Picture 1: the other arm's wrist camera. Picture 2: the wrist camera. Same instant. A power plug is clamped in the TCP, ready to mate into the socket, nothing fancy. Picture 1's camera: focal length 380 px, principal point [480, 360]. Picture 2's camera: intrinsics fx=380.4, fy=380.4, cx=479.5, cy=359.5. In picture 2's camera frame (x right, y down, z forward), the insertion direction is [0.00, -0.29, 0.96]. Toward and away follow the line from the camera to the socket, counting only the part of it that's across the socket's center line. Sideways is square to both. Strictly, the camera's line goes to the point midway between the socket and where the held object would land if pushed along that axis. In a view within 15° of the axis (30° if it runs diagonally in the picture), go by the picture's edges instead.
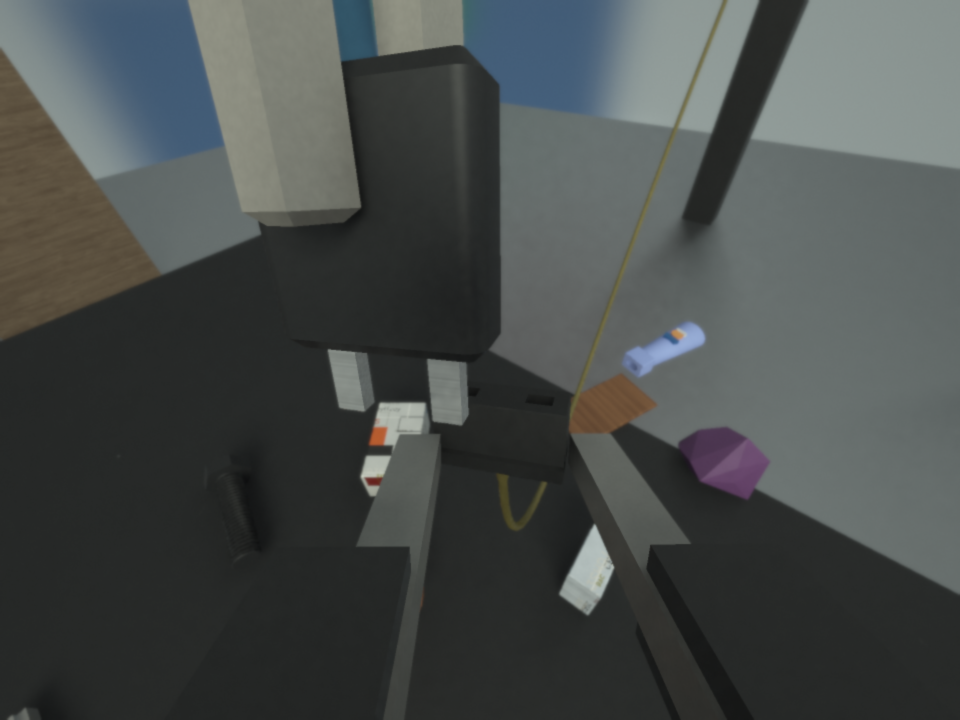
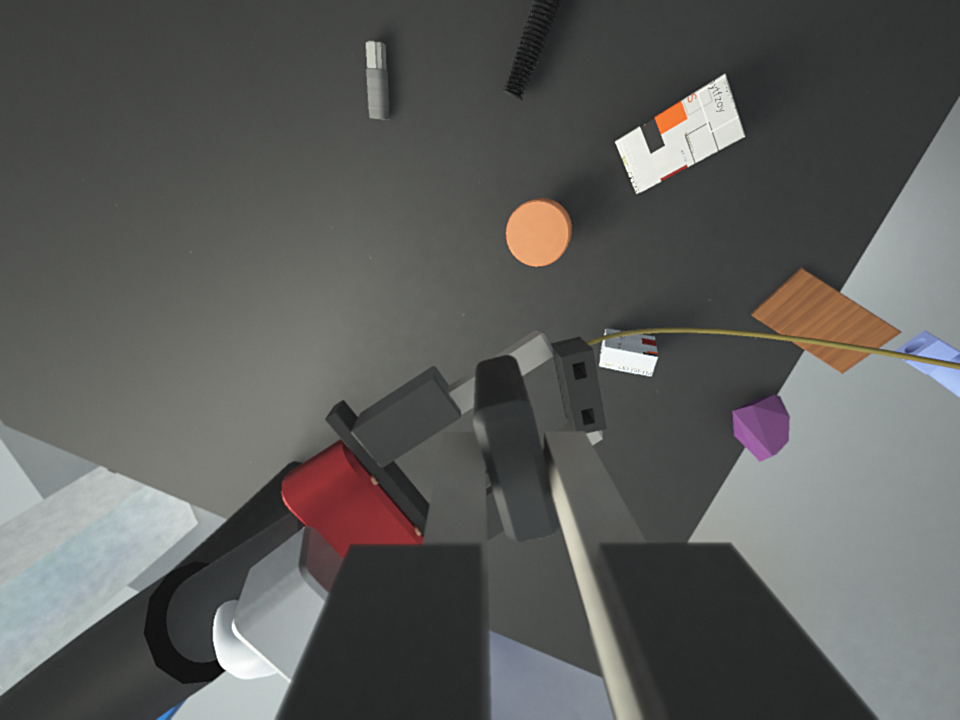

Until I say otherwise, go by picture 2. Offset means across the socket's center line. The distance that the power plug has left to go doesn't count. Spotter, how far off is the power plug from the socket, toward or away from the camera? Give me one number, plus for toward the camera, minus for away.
+19.4 mm
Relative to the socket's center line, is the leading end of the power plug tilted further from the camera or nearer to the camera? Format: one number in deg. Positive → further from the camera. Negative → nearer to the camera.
0
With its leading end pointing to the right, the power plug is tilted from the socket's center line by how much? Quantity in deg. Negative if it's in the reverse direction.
0
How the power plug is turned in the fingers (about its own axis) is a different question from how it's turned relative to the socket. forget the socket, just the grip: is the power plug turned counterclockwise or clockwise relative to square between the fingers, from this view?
counterclockwise
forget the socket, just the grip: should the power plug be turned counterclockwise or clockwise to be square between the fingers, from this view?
clockwise
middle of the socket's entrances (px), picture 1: [502, 395]
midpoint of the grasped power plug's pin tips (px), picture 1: [402, 413]
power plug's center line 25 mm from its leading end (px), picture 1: [388, 297]
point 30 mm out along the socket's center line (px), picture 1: [501, 292]
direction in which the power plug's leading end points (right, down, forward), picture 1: [0.03, 0.92, 0.40]
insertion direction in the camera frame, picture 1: [0.03, 0.92, 0.40]
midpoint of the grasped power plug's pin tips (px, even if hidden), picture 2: [504, 392]
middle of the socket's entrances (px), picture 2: [584, 394]
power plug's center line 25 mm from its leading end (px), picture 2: [509, 420]
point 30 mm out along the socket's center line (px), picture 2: [606, 426]
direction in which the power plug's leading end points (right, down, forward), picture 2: [0.00, -0.29, 0.96]
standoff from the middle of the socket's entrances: 0.0112 m
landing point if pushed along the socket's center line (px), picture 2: [503, 382]
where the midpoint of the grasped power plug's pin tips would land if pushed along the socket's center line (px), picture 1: [407, 456]
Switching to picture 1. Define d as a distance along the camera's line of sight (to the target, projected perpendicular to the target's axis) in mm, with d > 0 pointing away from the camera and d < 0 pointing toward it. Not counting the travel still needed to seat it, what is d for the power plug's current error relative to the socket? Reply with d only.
-25.5
